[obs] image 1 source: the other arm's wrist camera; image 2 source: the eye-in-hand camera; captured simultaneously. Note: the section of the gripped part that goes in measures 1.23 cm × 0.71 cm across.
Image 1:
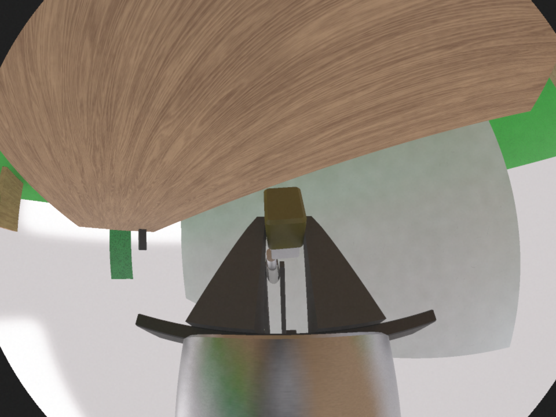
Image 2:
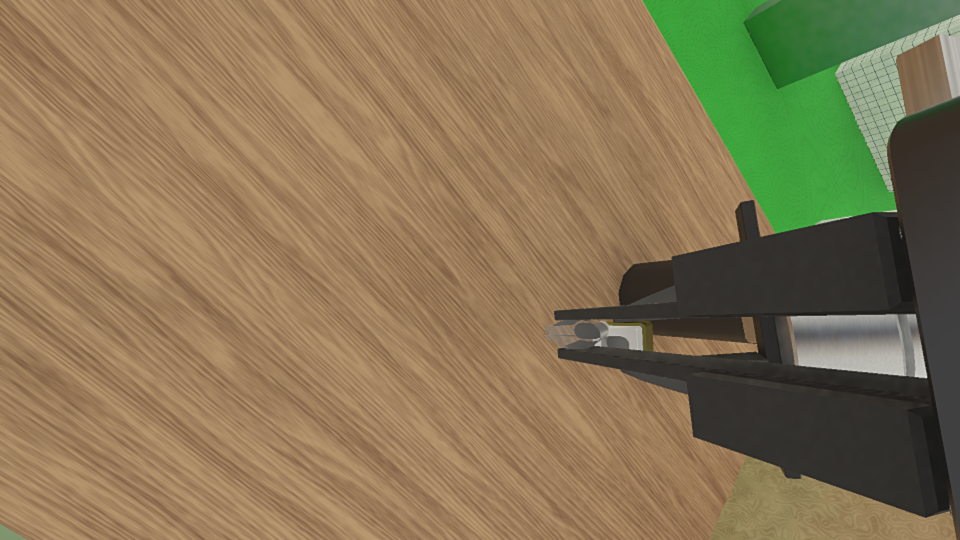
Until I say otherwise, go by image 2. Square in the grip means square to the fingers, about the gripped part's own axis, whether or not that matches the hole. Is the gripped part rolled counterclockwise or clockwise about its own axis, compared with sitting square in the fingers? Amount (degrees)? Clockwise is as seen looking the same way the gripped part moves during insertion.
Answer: 4° clockwise

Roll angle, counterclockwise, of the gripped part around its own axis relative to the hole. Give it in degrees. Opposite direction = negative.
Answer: 0

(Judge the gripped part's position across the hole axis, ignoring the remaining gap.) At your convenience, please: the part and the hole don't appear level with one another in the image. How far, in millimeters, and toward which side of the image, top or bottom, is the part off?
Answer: Toward the top, 9.4 mm

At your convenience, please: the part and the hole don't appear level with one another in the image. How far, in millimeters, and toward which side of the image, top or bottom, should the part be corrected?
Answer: Toward the bottom, 9.4 mm

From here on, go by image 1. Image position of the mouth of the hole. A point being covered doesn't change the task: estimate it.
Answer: [283, 243]

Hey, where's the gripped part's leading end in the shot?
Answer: [271, 254]

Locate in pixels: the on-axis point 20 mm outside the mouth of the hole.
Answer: [284, 257]

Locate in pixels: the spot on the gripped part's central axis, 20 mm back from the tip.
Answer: [272, 266]

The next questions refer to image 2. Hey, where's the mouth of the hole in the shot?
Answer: [614, 344]

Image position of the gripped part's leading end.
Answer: [597, 328]

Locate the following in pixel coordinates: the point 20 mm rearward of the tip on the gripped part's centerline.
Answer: [584, 331]

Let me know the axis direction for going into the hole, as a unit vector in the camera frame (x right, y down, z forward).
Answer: [0.51, 0.05, 0.86]

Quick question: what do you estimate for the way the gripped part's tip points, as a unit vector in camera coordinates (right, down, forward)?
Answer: [0.51, 0.05, 0.86]

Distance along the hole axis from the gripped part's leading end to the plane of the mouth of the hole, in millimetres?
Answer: 19.5 mm

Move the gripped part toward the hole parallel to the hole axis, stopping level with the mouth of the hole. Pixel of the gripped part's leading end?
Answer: [607, 325]

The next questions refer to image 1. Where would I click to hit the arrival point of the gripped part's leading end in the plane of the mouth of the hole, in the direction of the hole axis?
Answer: [269, 240]
